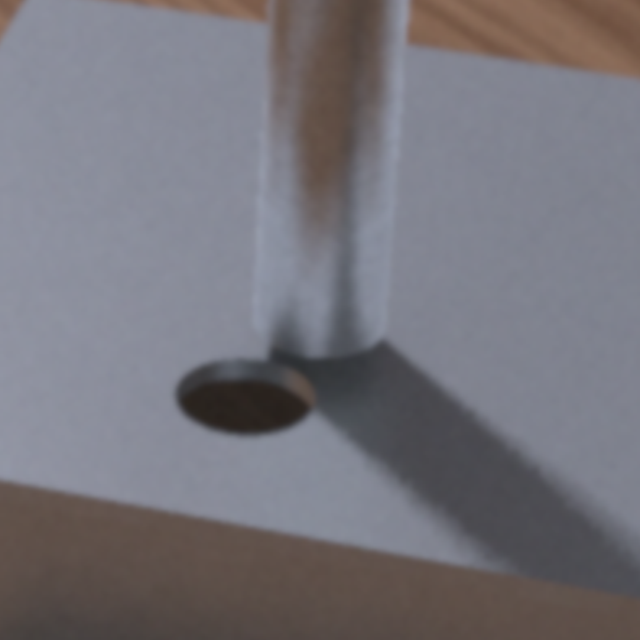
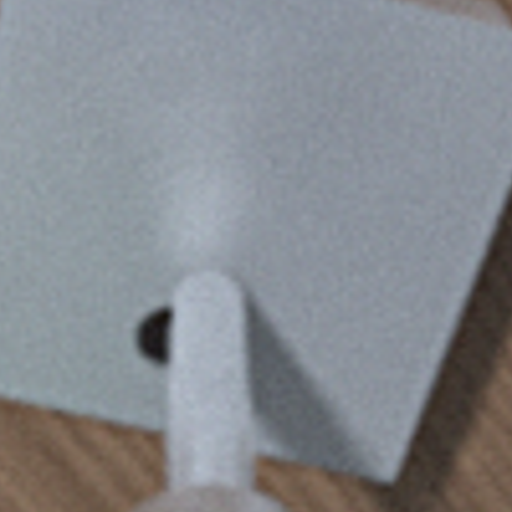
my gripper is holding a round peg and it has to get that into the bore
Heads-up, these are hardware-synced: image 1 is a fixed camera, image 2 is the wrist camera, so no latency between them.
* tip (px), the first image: (319, 321)
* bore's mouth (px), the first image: (244, 396)
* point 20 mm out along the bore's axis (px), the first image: (256, 163)
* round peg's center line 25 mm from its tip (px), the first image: (336, 27)
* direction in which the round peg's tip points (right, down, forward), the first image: [0.04, 0.83, 0.55]
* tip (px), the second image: (209, 302)
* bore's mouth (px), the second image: (170, 338)
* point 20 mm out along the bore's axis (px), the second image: (166, 416)
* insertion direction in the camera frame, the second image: [0.00, -0.44, 0.90]
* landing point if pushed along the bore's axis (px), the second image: (209, 295)
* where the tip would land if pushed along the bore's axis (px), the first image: (317, 346)
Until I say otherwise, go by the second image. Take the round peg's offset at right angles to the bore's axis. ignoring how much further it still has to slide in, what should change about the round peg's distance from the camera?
make it farther
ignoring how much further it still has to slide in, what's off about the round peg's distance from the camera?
it's too close
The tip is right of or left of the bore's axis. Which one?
right
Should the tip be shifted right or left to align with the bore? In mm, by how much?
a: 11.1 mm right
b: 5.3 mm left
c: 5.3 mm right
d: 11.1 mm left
b
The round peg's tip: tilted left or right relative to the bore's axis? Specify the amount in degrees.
0 degrees
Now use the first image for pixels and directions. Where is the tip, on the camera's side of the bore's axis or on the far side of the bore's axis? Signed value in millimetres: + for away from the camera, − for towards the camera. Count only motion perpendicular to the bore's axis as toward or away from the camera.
7.2
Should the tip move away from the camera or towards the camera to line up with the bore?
towards
